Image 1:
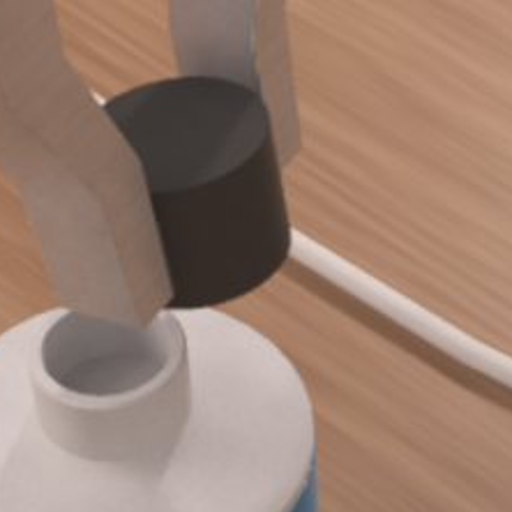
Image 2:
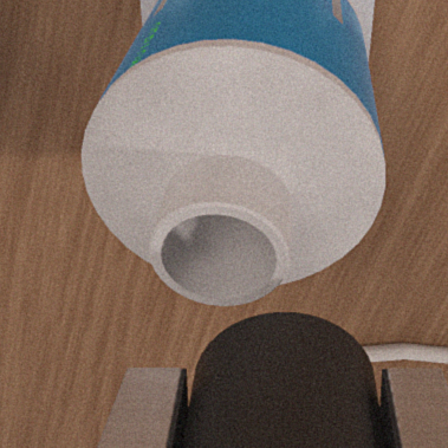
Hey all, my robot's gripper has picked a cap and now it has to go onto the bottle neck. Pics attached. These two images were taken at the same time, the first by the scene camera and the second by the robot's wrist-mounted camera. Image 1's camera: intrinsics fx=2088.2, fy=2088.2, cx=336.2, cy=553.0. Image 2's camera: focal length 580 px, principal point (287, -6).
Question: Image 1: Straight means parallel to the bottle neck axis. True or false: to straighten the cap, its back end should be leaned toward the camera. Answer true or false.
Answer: true
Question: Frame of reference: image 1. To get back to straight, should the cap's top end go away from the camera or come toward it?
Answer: Toward
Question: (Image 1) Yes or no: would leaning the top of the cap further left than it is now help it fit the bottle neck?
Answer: no
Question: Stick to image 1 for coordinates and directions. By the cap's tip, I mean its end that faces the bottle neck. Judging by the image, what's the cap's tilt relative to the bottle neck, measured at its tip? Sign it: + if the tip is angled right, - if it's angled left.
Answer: 5.5°
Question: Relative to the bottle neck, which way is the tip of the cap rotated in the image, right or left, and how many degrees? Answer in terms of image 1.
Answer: Right, 5.5 degrees
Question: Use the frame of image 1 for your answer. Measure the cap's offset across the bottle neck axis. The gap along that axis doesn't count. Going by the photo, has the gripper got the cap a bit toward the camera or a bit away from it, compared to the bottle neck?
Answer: A bit away from the camera, 4 mm.
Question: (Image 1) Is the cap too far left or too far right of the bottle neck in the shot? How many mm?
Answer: Right, 18 mm
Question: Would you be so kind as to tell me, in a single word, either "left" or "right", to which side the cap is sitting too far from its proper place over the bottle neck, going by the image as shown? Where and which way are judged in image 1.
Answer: right
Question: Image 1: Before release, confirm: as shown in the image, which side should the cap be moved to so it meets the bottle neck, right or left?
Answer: Left
